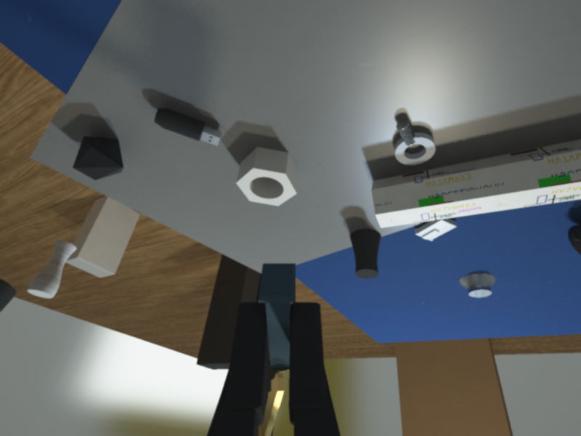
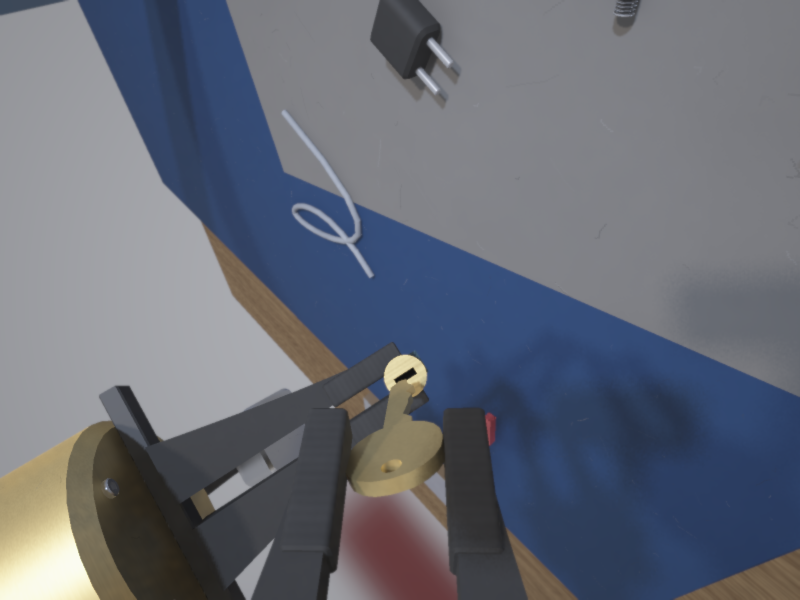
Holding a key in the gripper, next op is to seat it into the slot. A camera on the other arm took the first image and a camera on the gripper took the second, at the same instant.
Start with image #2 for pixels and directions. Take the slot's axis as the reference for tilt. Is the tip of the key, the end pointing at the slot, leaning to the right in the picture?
Yes
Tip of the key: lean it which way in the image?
Left
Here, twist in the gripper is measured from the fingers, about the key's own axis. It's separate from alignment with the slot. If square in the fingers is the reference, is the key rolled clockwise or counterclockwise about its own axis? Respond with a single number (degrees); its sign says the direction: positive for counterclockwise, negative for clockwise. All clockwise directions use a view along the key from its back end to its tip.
16
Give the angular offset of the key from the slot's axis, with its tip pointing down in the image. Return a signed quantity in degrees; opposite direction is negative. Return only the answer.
-18
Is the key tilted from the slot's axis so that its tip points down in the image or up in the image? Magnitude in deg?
18° up
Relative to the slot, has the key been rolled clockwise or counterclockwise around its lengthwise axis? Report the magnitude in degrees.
15° clockwise
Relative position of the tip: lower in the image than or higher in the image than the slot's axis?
Lower
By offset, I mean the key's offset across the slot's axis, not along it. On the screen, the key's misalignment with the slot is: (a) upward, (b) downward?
(b) downward
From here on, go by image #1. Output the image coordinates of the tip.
(280, 375)
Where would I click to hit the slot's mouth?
(281, 351)
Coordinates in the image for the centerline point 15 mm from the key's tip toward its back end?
(270, 409)
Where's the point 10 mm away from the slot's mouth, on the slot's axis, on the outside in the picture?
(282, 372)
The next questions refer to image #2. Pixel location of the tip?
(404, 383)
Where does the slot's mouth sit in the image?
(405, 376)
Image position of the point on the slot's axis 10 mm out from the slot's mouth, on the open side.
(405, 379)
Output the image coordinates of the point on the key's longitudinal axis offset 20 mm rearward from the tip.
(400, 417)
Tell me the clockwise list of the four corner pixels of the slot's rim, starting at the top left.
(393, 379), (413, 366), (417, 373), (397, 386)
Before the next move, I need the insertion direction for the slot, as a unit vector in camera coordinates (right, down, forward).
[0.02, 0.11, 0.99]
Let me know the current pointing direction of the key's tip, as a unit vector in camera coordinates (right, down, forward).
[0.06, -0.20, 0.98]
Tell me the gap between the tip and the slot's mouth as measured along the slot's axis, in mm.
10
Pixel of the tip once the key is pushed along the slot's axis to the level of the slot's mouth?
(404, 380)
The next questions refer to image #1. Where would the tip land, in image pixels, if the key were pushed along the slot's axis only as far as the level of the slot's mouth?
(278, 354)
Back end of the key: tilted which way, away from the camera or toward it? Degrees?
Toward the camera, 10°
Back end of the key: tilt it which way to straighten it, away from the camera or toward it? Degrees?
Away from the camera, 10°
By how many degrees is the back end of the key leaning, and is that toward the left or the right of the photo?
15°, toward the left.
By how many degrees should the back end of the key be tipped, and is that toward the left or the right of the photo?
15°, toward the right.
